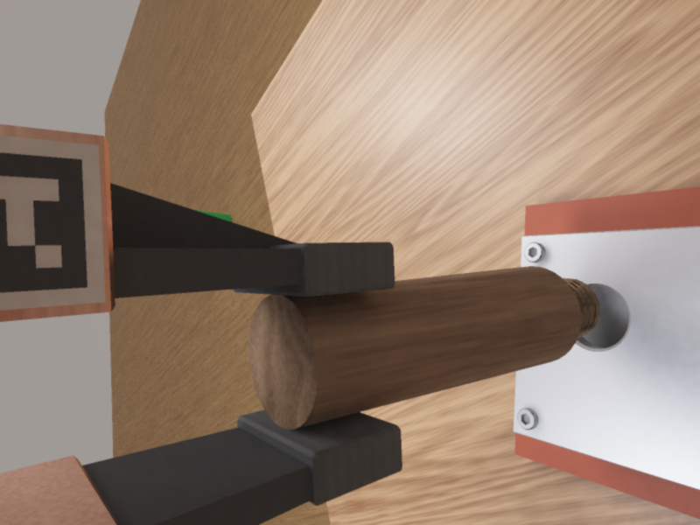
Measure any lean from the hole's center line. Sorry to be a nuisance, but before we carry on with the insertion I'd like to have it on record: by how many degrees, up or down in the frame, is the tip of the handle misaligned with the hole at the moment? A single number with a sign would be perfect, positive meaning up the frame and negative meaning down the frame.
+7°

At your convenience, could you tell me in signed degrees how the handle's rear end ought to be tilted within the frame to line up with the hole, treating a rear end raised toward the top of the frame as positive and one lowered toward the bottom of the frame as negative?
+7°

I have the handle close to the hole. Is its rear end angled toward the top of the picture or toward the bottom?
Bottom

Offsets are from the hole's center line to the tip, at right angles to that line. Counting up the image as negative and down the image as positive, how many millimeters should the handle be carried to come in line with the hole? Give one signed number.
+2.3 mm

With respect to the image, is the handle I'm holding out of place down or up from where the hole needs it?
up

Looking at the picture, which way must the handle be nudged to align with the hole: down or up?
Down

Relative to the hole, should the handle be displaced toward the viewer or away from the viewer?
Toward the viewer
